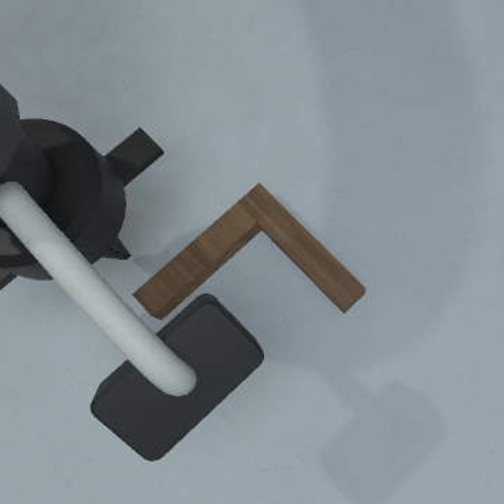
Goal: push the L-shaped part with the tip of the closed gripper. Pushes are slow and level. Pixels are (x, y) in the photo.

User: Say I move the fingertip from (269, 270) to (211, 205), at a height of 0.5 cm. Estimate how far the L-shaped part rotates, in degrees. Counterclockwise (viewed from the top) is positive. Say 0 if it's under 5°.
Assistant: 0
